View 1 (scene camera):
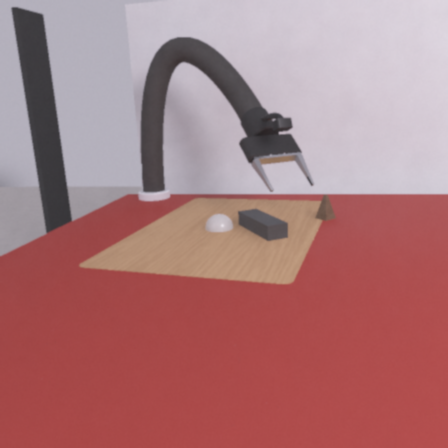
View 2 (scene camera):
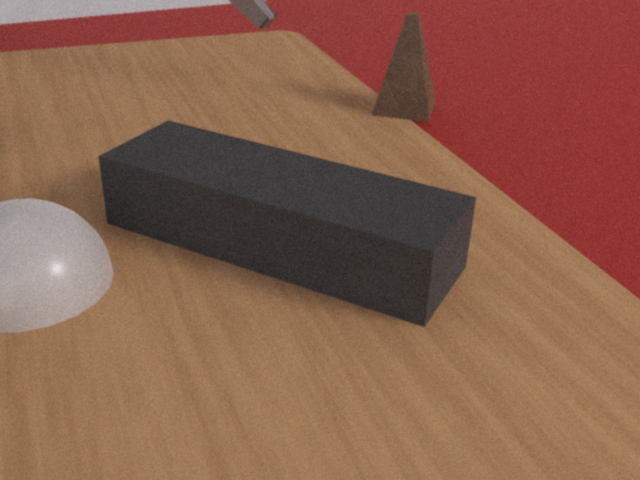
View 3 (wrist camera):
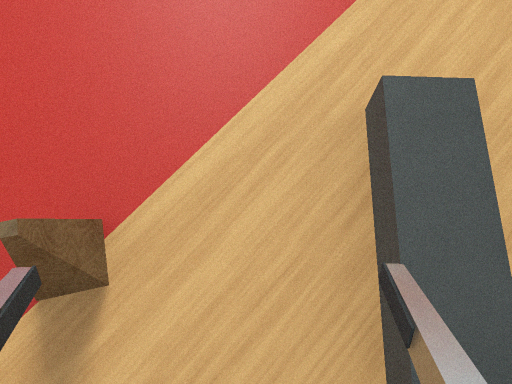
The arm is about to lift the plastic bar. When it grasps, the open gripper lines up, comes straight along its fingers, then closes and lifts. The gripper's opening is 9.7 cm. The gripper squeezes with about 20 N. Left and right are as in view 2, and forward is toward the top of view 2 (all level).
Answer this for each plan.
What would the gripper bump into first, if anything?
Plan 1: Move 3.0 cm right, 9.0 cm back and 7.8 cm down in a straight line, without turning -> The plastic bar
